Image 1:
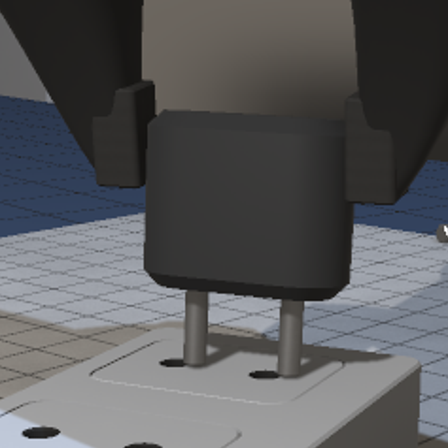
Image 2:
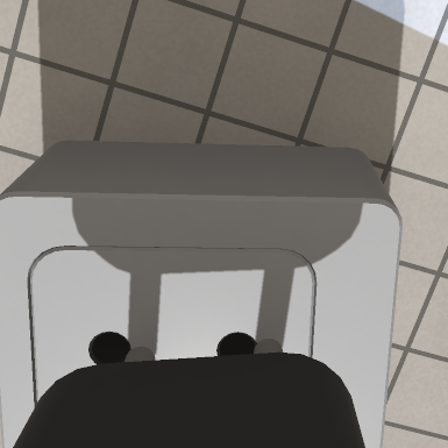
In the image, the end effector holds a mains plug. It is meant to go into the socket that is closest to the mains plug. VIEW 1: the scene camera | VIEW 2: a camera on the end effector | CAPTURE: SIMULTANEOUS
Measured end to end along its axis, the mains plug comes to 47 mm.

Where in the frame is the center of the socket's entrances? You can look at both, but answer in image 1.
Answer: (219, 368)
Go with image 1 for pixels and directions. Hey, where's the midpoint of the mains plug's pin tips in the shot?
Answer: (241, 370)
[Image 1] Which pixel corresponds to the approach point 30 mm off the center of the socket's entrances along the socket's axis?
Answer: (219, 212)
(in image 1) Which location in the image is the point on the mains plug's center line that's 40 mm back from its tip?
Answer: (250, 156)
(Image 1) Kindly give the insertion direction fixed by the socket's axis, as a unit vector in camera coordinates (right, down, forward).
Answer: [-0.01, 0.95, 0.30]
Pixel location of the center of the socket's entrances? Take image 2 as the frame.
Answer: (174, 350)
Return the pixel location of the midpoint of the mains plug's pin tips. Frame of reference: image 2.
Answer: (205, 354)
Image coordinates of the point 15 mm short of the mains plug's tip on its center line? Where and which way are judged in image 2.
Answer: (197, 416)
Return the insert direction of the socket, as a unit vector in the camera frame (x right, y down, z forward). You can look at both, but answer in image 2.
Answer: [-0.06, -0.23, 0.97]
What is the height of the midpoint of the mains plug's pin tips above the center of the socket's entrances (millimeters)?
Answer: 0.4 mm
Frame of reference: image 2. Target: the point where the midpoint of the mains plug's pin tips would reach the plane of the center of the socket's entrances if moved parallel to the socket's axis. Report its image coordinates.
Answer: (205, 352)
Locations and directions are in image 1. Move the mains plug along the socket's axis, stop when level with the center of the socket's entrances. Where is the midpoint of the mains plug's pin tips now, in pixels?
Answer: (240, 372)
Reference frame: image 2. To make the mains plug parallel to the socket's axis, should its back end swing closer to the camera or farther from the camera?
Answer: Farther
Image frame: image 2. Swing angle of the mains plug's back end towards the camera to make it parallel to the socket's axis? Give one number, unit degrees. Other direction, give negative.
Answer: -5.5
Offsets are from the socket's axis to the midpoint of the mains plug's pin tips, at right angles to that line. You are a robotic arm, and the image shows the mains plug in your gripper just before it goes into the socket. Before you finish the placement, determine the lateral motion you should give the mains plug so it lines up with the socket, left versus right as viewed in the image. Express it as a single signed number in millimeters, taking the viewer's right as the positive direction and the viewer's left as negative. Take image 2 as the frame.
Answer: -4.7 mm
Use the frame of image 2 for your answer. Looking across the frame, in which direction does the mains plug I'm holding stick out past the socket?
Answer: To the right.
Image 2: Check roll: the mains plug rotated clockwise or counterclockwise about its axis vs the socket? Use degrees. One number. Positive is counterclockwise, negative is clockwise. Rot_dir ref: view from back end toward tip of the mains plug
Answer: 4.0
